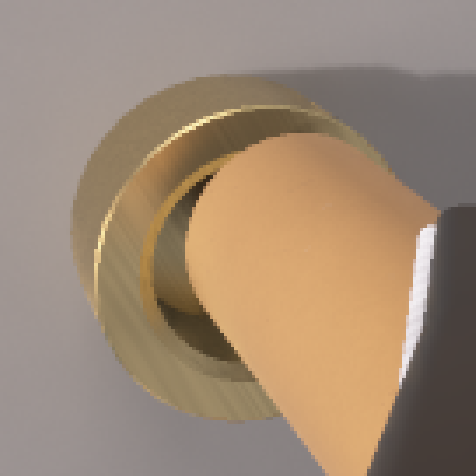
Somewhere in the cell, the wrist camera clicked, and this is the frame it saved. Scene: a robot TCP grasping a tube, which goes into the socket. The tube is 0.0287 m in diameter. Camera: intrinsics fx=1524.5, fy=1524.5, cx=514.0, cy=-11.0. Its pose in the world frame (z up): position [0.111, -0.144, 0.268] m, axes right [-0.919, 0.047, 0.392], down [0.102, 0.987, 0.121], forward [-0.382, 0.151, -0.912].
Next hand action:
Swing the tube's tail end 3 degrees left and 3 degrees up in the image, pivoting on its tip. Move the tube 2 mm left and 6 mm down in the image. Then slide it straight in.
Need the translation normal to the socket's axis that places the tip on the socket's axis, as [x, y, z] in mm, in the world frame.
[2.4, 6.2, 0.0]
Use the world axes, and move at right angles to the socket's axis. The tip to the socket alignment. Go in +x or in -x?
+x
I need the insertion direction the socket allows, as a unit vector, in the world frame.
[0.00, 0.00, -1.00]
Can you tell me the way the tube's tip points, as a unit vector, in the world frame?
[0.05, -0.06, -1.00]
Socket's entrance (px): [261, 265]
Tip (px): [293, 237]
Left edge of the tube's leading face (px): [186, 252]
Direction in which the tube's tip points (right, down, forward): [-0.44, -0.17, 0.88]
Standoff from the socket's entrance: 10 mm
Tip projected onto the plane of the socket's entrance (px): [275, 219]
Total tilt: 4 degrees
